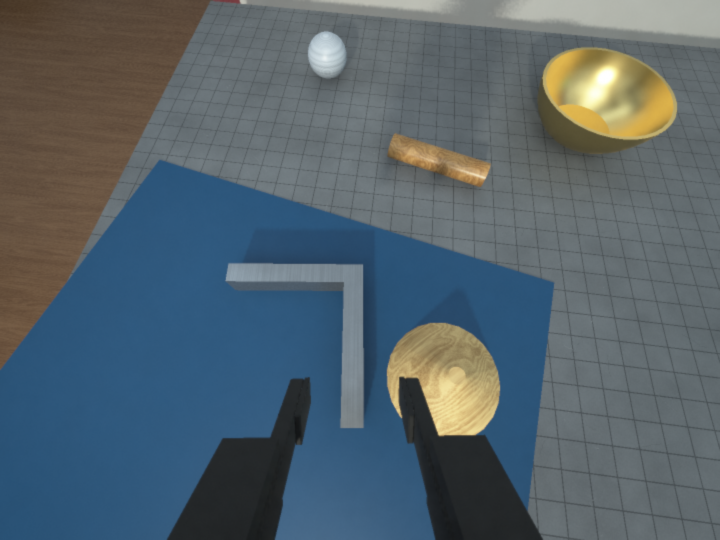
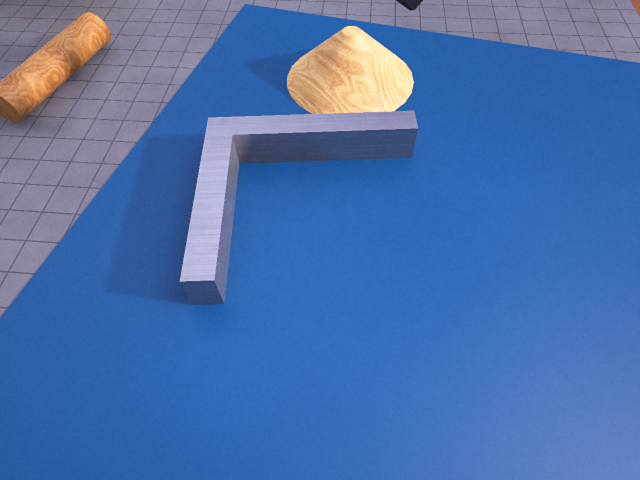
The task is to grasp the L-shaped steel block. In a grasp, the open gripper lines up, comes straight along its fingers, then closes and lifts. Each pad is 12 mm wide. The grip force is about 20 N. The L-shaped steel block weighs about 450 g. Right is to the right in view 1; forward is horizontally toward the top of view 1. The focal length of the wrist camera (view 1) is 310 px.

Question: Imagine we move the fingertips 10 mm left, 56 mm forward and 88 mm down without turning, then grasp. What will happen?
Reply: It's held firmly, and lifts cleanly.

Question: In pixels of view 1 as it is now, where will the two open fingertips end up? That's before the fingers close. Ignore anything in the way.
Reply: [316, 311] and [366, 311]
